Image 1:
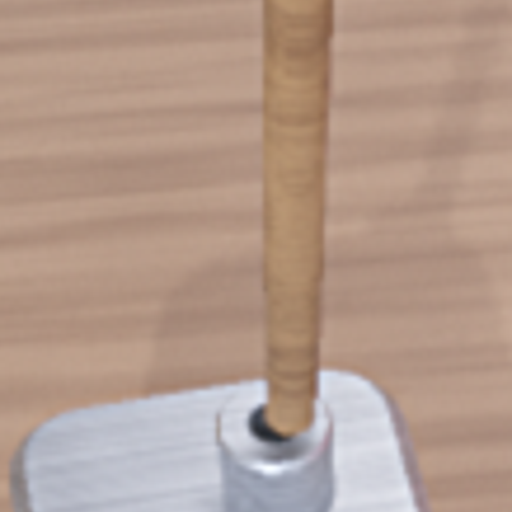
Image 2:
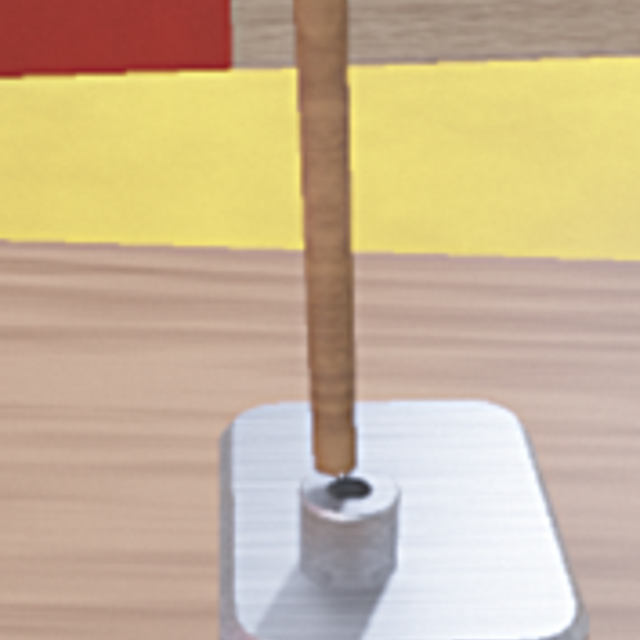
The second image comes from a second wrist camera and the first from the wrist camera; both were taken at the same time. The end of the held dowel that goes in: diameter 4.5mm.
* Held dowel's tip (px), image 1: [291, 414]
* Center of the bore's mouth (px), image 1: [273, 422]
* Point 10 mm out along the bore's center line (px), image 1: [266, 330]
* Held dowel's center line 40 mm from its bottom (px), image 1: [298, 8]
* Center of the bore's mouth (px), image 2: [349, 488]
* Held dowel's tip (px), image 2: [335, 468]
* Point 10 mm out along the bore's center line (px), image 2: [351, 395]
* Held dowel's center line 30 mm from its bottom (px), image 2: [324, 135]
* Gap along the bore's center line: 1.7 mm
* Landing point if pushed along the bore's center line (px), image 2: [335, 483]
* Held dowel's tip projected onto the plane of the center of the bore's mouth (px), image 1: [292, 428]
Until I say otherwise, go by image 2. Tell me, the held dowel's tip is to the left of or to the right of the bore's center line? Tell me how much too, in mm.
Left, 1.5 mm
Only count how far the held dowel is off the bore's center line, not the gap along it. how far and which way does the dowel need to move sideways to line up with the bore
1.5 mm right
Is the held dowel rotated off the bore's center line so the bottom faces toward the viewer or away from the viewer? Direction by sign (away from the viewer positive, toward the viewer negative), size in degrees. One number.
-7
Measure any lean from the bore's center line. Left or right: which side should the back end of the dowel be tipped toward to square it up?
Right
